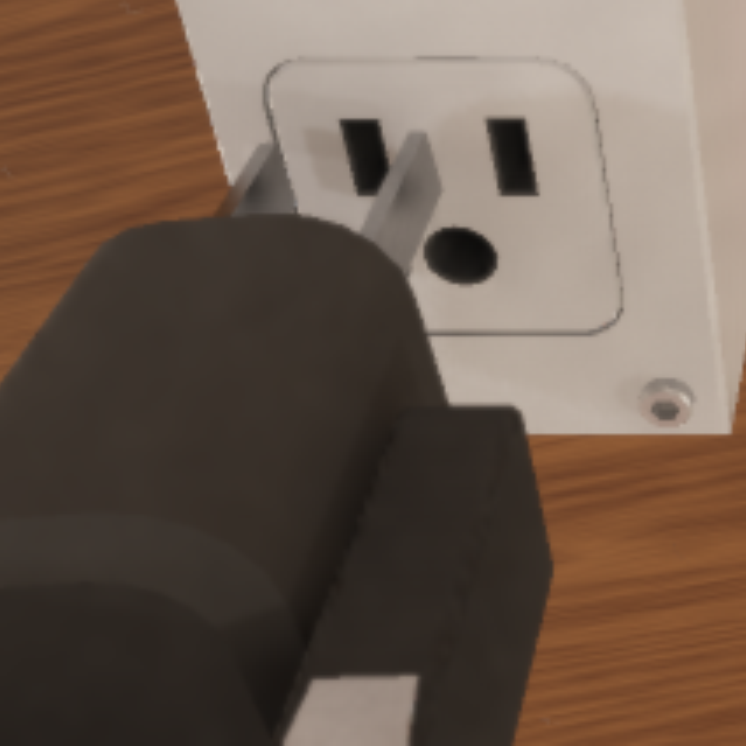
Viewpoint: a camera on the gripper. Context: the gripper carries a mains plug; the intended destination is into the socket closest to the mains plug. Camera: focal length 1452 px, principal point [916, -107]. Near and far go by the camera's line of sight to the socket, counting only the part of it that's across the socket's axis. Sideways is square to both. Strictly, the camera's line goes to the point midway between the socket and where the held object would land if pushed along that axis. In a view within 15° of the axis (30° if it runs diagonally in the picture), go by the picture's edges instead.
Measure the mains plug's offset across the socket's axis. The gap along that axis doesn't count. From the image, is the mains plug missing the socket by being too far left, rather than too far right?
Yes
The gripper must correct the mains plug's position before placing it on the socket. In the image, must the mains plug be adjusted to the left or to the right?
To the right
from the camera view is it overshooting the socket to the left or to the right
to the left
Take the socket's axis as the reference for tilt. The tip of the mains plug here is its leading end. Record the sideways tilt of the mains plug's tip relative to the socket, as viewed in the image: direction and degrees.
Left, 2°
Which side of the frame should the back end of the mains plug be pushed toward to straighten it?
Left
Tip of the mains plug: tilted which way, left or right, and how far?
2° to the left
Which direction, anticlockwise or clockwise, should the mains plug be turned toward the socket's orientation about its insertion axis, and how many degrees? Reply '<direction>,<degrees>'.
clockwise,3
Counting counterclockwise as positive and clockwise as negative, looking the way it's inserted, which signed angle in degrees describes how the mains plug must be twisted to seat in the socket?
-3°
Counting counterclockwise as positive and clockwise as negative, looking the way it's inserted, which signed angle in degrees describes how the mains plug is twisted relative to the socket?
3°
